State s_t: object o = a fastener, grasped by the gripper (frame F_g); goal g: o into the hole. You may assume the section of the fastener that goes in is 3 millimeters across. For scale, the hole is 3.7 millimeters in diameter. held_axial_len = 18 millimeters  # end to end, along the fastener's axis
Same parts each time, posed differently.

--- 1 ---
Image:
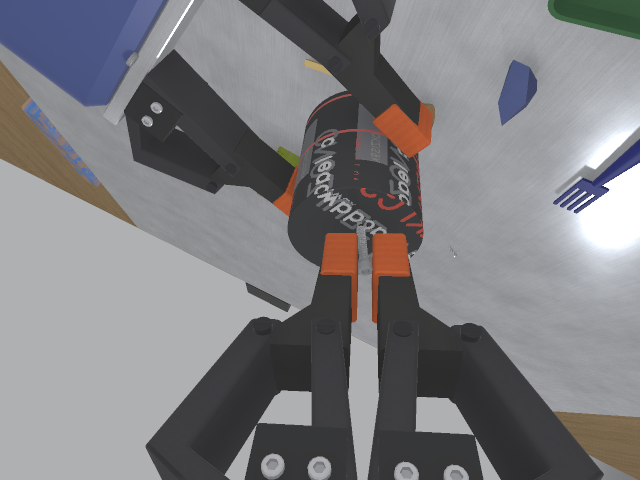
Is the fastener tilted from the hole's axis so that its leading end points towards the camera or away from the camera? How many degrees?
Away, 3.0°
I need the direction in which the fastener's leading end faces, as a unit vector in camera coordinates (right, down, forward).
[-0.02, -0.74, 0.67]
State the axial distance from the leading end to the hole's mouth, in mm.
0.3 mm

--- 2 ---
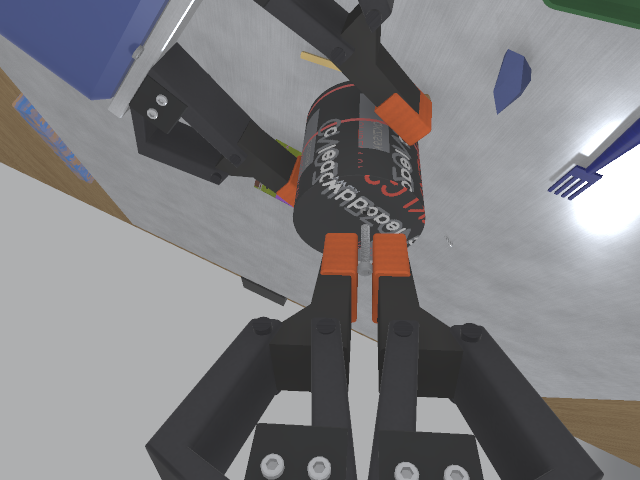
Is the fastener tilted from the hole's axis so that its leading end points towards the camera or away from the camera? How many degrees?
0.0°
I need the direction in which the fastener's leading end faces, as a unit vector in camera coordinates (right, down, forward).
[0.07, -0.79, 0.61]
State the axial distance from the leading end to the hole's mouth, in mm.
6.7 mm

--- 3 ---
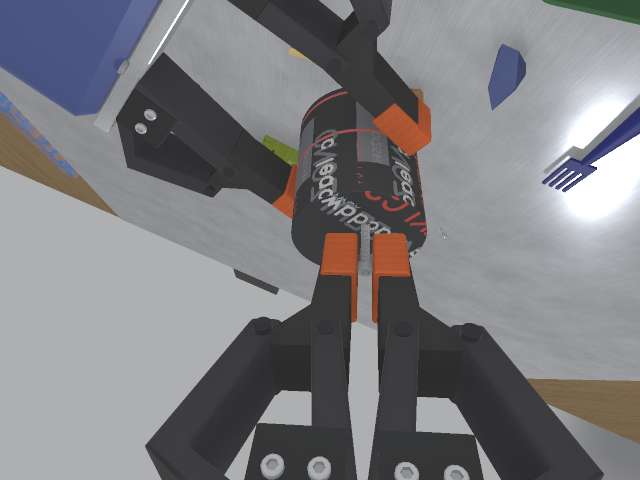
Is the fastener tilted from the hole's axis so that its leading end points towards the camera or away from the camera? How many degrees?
Away, 2.0°
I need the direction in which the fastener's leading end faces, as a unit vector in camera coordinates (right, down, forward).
[0.07, -0.79, 0.61]
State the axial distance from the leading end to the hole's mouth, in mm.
0.2 mm

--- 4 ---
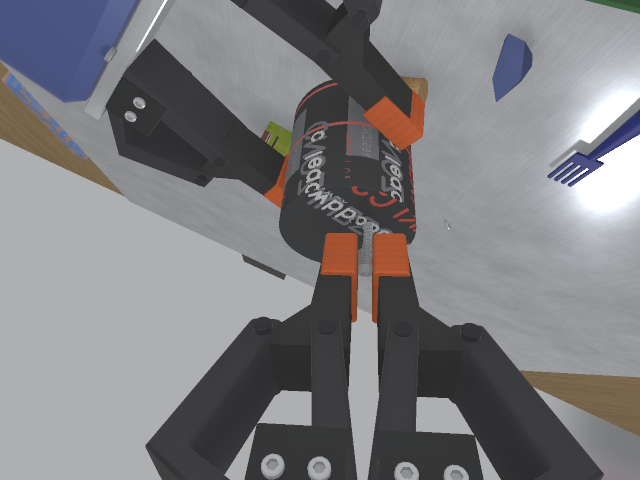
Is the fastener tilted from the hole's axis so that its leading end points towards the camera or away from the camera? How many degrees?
Towards, 5.0°
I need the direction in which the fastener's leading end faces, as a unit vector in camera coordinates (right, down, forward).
[0.12, -0.87, 0.48]
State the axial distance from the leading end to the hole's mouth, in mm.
0.3 mm

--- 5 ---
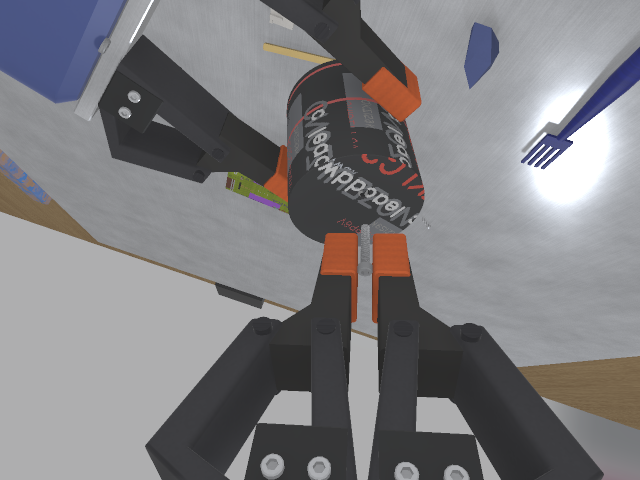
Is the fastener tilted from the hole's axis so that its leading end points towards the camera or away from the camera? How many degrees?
Away, 1.6°
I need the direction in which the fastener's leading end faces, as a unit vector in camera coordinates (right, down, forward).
[0.07, -0.79, 0.61]
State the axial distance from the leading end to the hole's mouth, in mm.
7.8 mm
